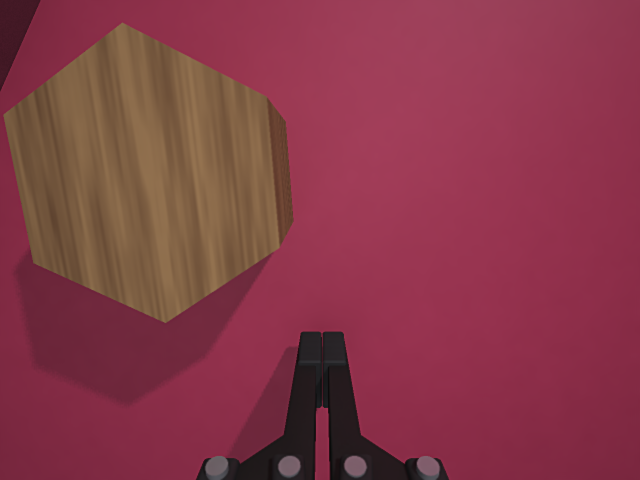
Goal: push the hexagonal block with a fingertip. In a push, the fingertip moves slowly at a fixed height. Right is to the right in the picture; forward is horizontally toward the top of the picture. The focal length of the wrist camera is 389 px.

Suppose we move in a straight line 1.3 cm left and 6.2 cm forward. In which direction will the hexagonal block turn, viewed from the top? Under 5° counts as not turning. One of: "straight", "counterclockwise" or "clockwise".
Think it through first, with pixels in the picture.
The push goes from (322, 353) to (279, 166).
In the picture, it goes mostly up.
The center of mass is at (181, 180). Projected to the push's height, it's at (198, 178).
The push's line passes right of the center of mass.
Pushing up, right of the center of mass, turns it counterclockwise.
Answer: counterclockwise
